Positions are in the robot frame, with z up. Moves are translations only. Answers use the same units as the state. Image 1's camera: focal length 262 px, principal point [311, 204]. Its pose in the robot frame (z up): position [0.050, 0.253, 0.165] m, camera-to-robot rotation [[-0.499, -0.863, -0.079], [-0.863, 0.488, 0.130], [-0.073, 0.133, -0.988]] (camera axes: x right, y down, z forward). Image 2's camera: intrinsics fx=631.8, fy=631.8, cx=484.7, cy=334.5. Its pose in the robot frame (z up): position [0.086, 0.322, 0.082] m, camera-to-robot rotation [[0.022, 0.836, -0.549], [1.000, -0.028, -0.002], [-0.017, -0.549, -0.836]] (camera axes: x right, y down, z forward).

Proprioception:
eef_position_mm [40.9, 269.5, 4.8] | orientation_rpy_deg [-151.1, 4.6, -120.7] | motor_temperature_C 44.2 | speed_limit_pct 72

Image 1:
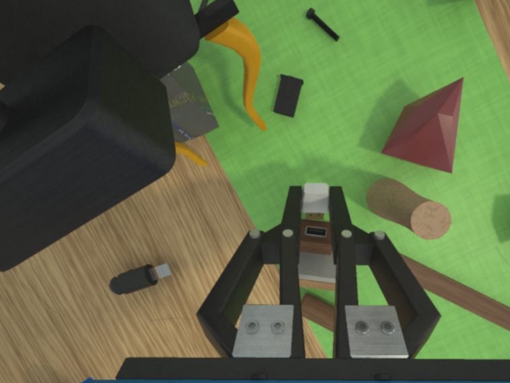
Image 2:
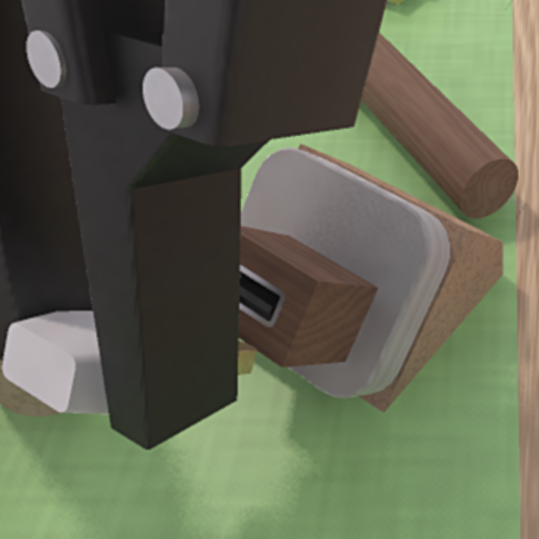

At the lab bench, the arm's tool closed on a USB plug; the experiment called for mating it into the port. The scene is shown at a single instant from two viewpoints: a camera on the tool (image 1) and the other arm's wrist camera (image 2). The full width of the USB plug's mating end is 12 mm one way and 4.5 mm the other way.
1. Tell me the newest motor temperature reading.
44.2 C
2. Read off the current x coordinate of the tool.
40.9 mm
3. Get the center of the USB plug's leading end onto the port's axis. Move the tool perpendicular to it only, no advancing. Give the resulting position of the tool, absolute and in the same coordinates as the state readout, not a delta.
[33.6, 272.0, 10.8]
